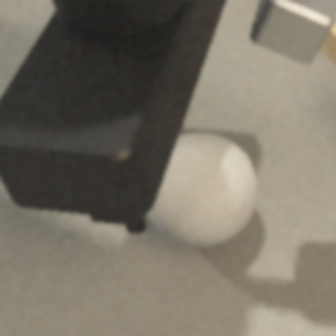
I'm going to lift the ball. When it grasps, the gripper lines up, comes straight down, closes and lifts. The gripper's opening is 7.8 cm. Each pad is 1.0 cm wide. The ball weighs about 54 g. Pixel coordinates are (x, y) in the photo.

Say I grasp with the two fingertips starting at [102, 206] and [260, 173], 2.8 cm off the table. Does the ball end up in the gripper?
Yes.
